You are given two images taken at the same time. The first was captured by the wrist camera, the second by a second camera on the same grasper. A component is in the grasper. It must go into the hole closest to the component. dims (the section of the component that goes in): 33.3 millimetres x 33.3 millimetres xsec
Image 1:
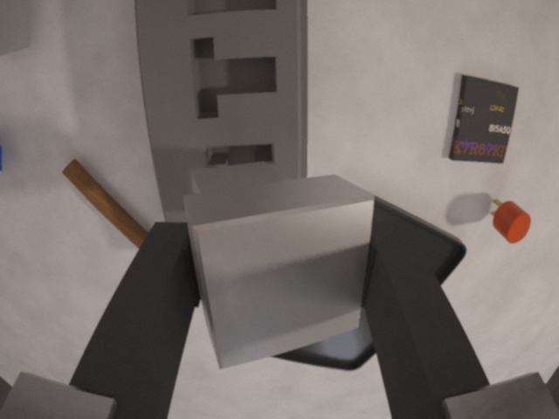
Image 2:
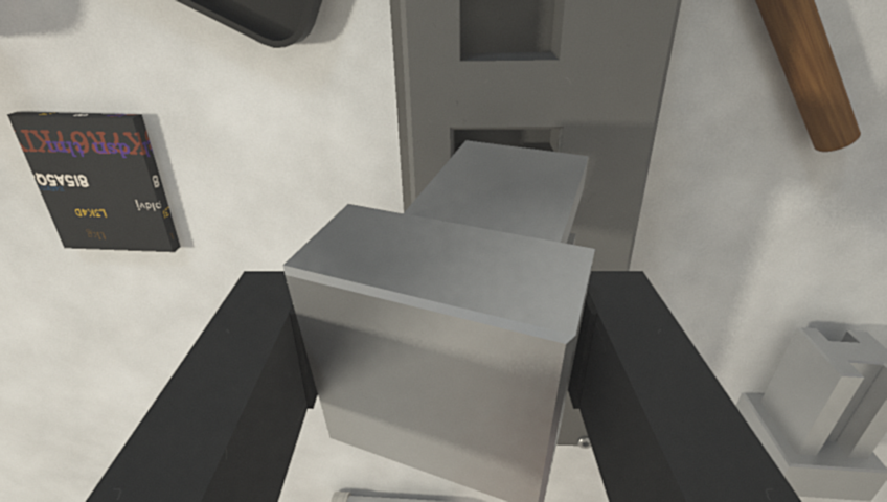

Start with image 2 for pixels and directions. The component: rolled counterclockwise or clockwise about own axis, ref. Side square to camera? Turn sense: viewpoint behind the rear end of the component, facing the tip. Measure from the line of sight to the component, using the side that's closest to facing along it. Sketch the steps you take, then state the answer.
Across its tip, its midline runs from [469, 192] to [576, 209]
Square to the camera, that would run from [472, 177] to [571, 224]
So it's rolled about 19° counterclockwise
=> Counterclockwise

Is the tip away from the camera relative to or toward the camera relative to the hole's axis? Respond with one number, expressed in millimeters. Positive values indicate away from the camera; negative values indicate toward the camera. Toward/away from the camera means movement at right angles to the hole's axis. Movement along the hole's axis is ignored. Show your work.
Image 2: tip at [521, 200], hole at [504, 180]
Image 1: tip at [230, 200], hole at [240, 176]
Let g be the gap along the axis, d the offset away from image 2's camera, and s the offset to the right in image 2
s ≈ 4.1 mm
In image 2 it looks 6.6 mm out along the axis: 0.36 g + 0.93 d - 0.03 s = 6.6
In image 1 it looks 11.3 mm out along the axis: 0.4 g - 0.84 d + 0.36 s = 11.3
Solving: g = 21.9 mm, d = -1.3 mm
=> -1.3

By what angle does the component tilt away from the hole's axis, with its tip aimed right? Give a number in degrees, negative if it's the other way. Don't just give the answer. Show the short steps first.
Tip at [521, 200]
50 mm back along its center line: [465, 312]
If it were straight, that would be at [542, 300]
The difference has a component of 79.1 px left
At about 4.9 px/mm, that's 79.1 / 4.9 = 16.1 mm
Its rear end leans asin(16.1 / 50) = 19° that way, so its tip points right
=> 19

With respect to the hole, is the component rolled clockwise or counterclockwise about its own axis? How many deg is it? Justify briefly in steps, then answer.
Across its tip, its midline runs from [469, 192] to [576, 209]
Matched to the hole, that would run from [469, 193] to [576, 208]
So it's rolled about 1° clockwise
=> Clockwise, 1°

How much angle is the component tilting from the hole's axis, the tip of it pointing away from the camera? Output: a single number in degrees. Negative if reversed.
-2

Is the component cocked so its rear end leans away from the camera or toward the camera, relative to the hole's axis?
Away
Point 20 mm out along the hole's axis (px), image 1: [238, 193]
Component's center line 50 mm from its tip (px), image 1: [265, 250]
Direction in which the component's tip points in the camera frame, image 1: [-0.36, -0.35, 0.86]
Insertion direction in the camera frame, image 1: [-0.06, -0.48, 0.87]
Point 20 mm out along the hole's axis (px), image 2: [507, 204]
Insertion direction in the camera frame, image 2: [0.06, -0.49, 0.87]
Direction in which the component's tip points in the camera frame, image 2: [0.36, -0.55, 0.75]
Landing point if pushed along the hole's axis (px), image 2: [515, 174]
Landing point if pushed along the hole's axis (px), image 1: [234, 181]
